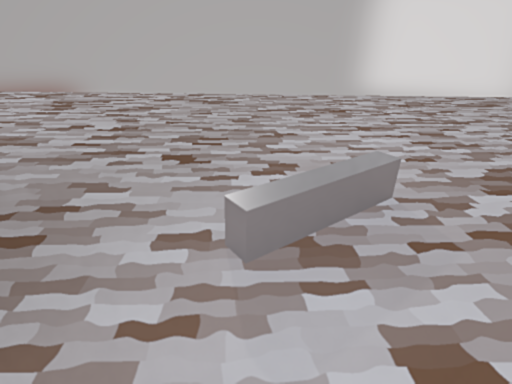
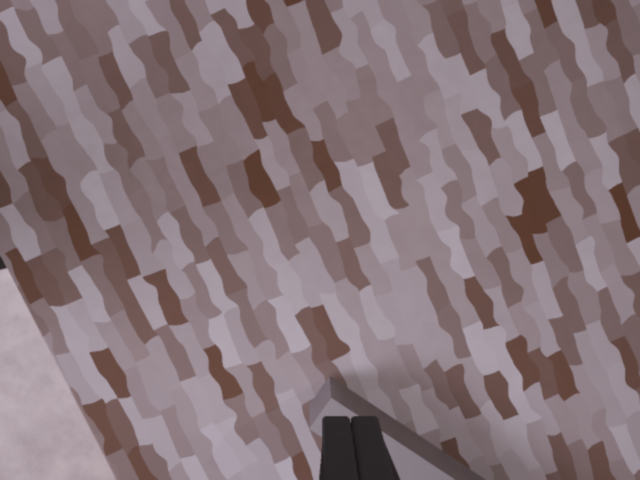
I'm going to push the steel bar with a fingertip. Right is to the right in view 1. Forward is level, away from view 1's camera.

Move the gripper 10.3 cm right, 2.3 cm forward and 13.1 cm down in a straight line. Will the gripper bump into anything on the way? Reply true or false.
true
